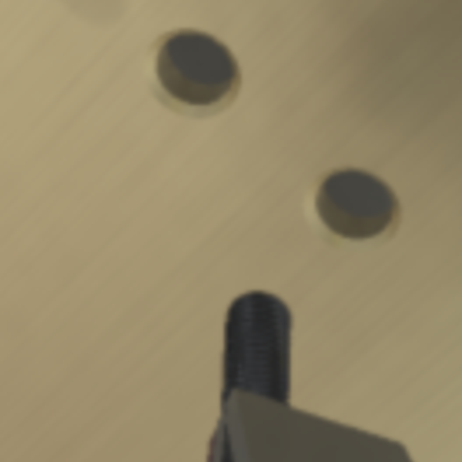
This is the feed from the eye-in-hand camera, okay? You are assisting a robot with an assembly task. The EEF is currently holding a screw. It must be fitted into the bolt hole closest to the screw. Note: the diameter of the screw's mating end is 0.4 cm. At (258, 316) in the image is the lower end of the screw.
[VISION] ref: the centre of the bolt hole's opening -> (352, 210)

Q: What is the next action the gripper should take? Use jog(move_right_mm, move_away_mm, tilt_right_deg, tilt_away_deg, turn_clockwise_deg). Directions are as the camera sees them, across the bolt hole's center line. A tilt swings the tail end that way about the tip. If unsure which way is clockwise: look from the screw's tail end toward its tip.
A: jog(3.0, 0.3, -12, 2, 0)
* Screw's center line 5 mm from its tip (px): (256, 366)
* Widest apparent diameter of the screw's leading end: 67 px
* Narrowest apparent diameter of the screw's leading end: 55 px
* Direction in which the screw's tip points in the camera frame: [0.04, -0.55, 0.84]
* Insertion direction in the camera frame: [0.24, -0.51, 0.83]
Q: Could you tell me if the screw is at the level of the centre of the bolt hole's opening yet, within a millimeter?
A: No
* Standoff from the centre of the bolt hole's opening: 15.3 mm
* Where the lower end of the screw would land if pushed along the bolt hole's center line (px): (311, 189)
